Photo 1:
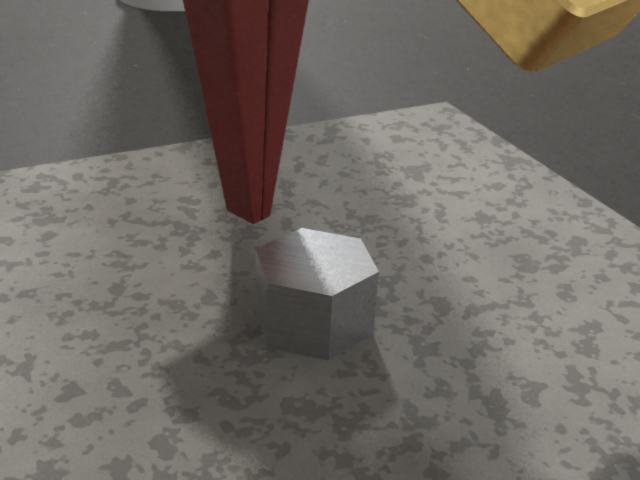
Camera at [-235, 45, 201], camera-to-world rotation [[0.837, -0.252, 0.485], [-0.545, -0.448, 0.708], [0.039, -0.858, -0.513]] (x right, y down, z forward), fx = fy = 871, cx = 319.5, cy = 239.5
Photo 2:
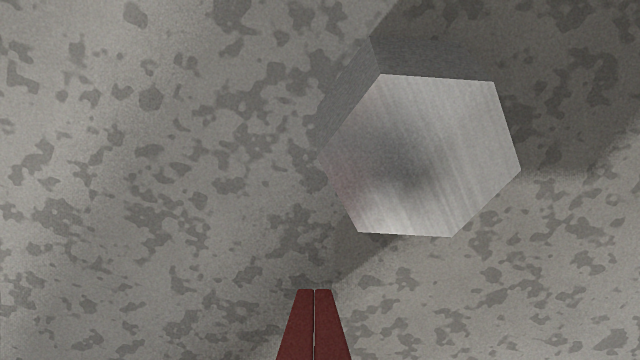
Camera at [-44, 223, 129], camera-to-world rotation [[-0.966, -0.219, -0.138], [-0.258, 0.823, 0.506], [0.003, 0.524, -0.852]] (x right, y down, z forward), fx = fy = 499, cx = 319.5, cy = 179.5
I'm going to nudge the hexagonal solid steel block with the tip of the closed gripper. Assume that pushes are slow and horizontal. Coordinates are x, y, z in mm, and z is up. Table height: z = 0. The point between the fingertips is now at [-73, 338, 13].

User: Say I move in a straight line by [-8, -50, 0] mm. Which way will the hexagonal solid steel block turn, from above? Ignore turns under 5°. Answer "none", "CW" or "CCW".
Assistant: none
